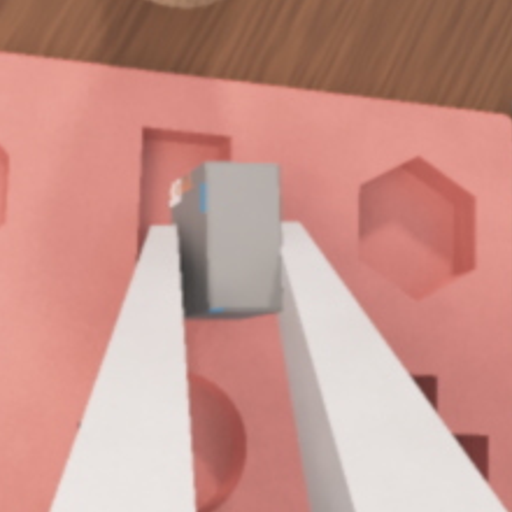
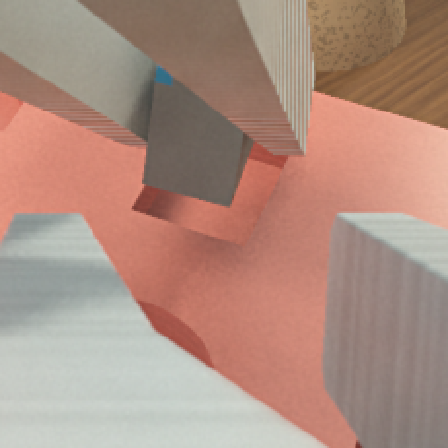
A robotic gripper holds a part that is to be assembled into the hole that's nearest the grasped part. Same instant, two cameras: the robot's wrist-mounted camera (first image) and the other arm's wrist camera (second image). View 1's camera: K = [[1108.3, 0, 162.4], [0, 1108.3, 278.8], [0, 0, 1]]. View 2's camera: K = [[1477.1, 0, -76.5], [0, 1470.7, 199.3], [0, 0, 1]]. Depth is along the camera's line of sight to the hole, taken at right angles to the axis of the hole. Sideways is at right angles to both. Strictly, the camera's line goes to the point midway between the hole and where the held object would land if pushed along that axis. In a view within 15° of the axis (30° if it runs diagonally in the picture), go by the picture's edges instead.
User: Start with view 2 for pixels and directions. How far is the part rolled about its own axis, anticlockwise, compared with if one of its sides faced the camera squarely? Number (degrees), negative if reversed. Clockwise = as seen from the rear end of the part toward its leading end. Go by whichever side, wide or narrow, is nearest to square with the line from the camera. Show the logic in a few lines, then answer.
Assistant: Across its leading end, its midline runs from (168, 135) to (246, 154)
Square to the camera, that would run from (167, 139) to (247, 150)
So it's rolled about 9° clockwise
Final answer: -9
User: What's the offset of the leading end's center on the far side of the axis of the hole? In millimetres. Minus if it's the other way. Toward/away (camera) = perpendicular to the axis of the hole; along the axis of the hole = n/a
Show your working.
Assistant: View 2: leading end at (207, 144), hole at (218, 169)
View 1: leading end at (204, 253), hole at (184, 205)
Let g be the gap along the axis, d the offset away from view 2's camera, and s the offset to the right in view 2
s ≈ -2.5 mm
In view 2 it looks 3.6 mm out along the axis: 0.75 g + 0.66 d = 3.6
In view 1 it looks 10.1 mm across the axis (down is positive): -0.9 d + 0.44 s = 10.1
Solving: g = 15.8 mm, d = -12.4 mm
Final answer: -12.4
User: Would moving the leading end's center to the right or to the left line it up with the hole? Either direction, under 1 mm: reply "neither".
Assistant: Right
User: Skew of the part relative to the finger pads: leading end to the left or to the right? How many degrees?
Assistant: Left, 15 degrees
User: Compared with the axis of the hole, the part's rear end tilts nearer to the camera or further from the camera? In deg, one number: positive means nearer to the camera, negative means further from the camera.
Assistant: 1
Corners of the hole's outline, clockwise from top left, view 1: (142, 126), (232, 136), (227, 284), (135, 277)
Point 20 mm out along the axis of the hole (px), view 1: (212, 186)
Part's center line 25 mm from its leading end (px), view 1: (245, 236)
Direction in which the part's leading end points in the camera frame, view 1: [-0.25, 0.10, 0.96]
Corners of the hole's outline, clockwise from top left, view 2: (194, 99), (301, 131), (245, 247), (130, 209)
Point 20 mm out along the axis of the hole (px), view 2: (234, 80)
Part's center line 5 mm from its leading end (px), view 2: (210, 122)
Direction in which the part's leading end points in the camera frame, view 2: [0.02, 0.71, 0.70]
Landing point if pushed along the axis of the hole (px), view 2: (195, 214)
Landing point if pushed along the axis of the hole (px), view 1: (183, 264)
